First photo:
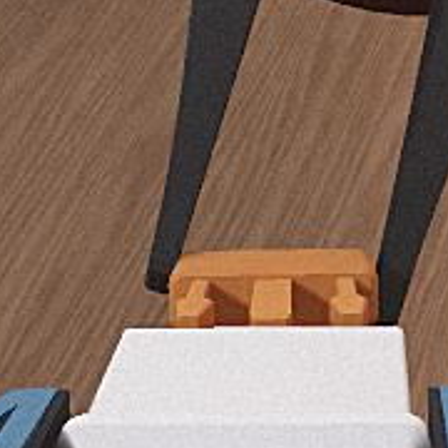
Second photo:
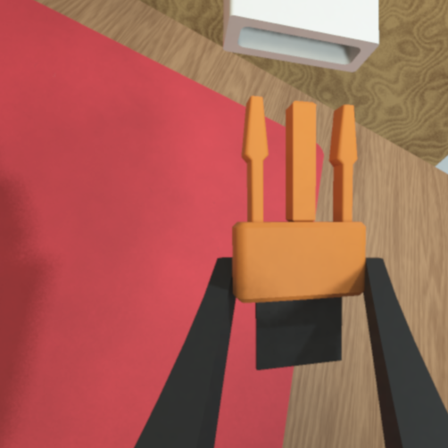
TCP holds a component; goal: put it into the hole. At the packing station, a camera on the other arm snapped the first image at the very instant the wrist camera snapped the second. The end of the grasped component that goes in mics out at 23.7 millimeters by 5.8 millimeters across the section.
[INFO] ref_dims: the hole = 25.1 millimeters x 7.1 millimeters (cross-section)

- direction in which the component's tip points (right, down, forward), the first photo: [0.02, 0.10, -1.00]
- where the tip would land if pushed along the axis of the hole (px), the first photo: (264, 379)
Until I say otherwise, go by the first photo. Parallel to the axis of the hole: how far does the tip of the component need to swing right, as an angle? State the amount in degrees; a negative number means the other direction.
-1.0
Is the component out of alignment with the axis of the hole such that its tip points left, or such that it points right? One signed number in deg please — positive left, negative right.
-1.0
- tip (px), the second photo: (300, 104)
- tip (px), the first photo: (270, 339)
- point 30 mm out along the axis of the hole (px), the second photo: (299, 191)
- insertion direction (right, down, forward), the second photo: [0.00, -1.00, 0.05]
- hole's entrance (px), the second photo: (300, 47)
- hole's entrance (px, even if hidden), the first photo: (264, 381)
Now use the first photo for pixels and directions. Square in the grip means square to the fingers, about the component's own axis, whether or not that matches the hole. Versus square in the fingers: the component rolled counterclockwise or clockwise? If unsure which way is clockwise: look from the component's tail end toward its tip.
clockwise
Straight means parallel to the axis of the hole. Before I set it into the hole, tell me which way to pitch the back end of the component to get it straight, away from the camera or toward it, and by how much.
Toward the camera by 8.1°
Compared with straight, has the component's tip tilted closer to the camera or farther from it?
Closer to the camera.
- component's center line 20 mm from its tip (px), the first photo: (273, 305)
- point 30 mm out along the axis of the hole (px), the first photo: (278, 292)
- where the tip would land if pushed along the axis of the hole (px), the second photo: (300, 46)
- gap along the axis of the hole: 12.2 mm
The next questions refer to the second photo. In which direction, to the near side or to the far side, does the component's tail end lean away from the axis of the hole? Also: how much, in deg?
far side, 8.2°
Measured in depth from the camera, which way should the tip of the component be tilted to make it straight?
Away from the camera
